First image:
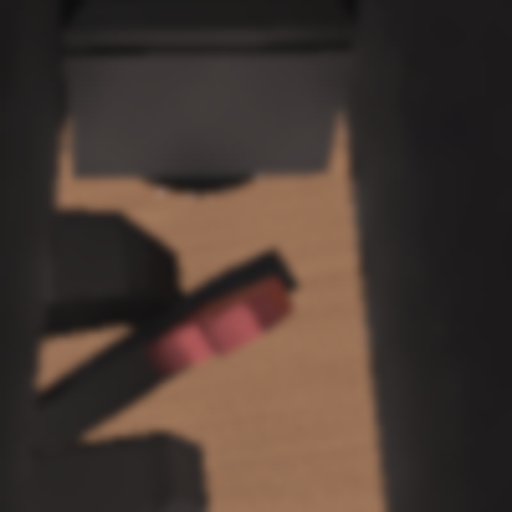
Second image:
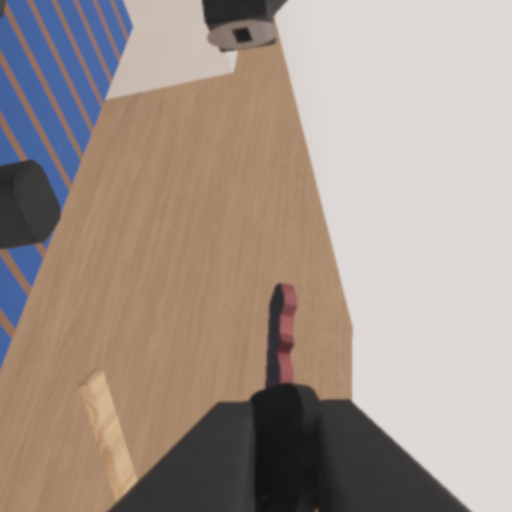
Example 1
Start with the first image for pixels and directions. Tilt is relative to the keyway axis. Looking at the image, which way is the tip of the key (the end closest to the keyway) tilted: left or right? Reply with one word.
right
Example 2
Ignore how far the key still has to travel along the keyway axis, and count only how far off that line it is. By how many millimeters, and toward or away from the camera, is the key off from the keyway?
1 mm toward the camera.
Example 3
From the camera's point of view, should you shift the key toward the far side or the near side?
The far side
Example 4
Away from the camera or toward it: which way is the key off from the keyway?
toward
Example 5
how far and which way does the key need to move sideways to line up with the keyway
6 mm left
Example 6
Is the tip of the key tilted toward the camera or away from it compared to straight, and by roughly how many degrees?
Toward the camera, 5°
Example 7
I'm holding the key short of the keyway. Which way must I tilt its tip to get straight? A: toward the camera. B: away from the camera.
B
